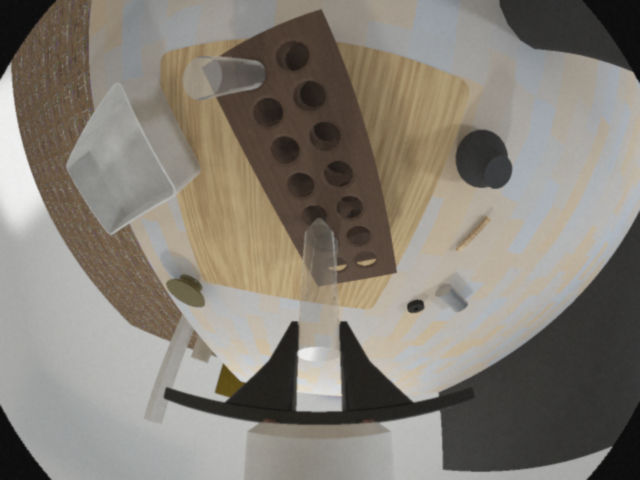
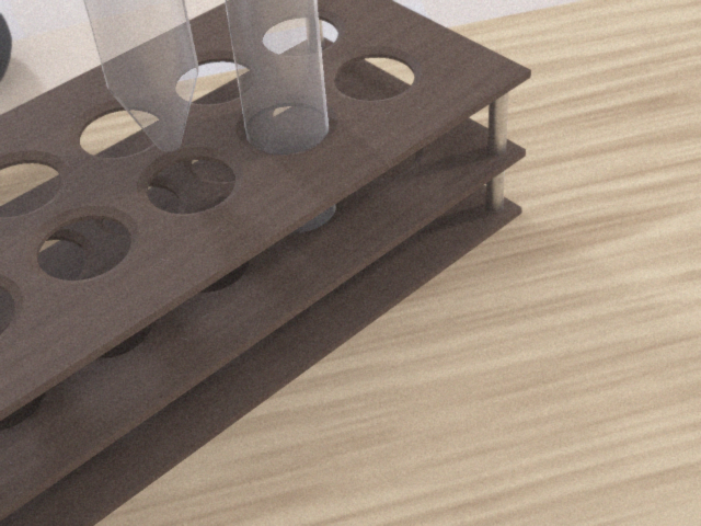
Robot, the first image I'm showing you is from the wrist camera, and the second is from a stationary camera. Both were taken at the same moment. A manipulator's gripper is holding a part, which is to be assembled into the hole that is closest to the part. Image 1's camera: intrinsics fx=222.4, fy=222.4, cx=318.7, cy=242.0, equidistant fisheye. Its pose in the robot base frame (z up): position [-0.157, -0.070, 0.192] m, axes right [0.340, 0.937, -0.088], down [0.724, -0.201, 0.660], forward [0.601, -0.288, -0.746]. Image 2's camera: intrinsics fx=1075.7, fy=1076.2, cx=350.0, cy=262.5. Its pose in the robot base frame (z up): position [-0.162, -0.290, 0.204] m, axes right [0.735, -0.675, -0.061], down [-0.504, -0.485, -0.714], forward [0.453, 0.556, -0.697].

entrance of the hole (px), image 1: (314, 217)
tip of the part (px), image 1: (319, 220)
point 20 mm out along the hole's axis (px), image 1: (311, 232)
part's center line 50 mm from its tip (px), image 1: (319, 270)
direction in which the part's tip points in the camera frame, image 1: [0.00, -0.66, 0.75]
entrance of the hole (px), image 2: (190, 180)
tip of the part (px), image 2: (169, 145)
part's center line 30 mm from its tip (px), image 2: (140, 25)
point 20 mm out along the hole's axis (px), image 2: (174, 109)
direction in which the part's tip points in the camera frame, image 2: [0.10, 0.77, 0.64]
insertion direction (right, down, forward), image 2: [0.06, 0.71, 0.70]
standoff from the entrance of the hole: 7.6 mm
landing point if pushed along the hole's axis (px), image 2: (175, 171)
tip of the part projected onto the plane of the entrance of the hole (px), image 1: (320, 215)
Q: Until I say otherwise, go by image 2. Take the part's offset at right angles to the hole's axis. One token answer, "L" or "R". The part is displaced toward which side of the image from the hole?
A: L
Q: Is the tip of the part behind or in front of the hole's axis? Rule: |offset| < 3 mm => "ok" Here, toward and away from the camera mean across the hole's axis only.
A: behind
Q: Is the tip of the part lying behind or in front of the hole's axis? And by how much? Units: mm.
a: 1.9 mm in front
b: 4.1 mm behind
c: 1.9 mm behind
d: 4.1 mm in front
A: b
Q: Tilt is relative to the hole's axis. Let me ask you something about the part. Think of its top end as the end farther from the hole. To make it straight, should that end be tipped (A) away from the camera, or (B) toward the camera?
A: B
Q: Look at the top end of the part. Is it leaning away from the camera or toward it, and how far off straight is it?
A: Away from the camera, 5 degrees
